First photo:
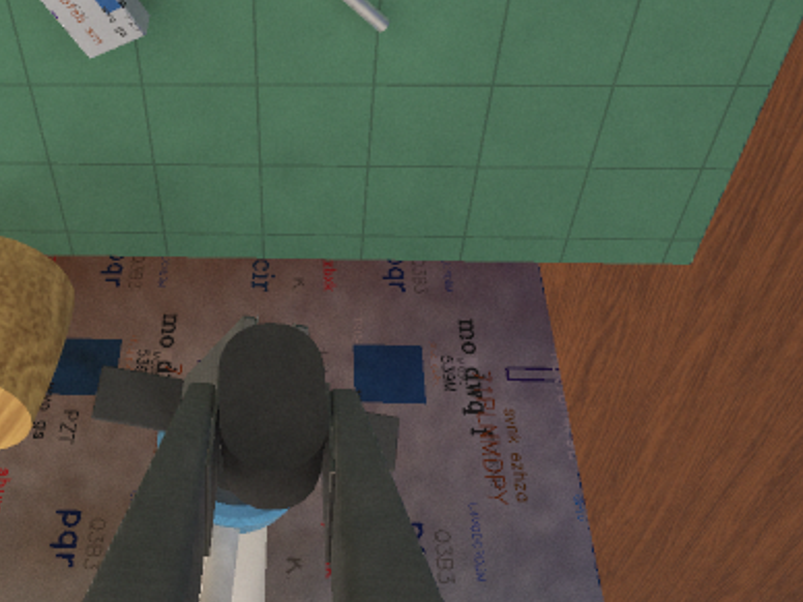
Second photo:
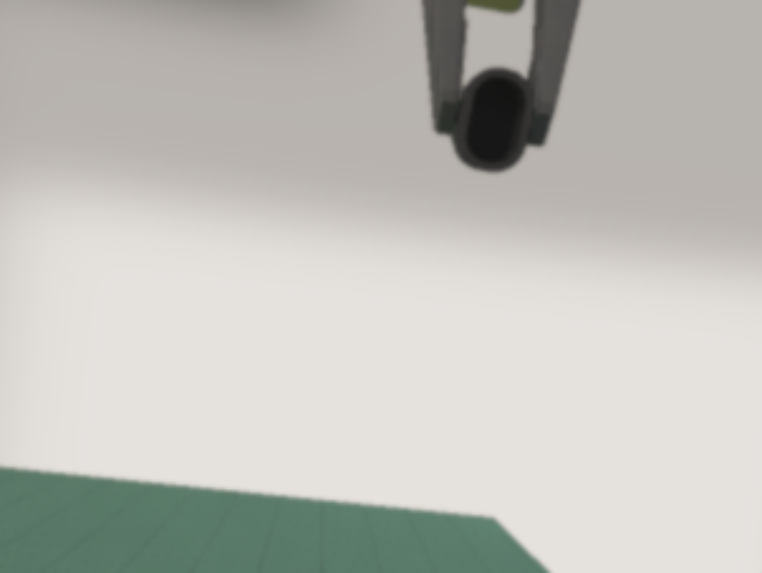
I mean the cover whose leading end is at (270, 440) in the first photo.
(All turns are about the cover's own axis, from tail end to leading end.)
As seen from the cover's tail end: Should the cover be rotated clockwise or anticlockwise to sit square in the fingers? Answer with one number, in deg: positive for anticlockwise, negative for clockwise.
-4

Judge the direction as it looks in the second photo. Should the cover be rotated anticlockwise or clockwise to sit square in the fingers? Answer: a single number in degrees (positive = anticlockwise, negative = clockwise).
4

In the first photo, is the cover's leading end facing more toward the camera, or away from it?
Away
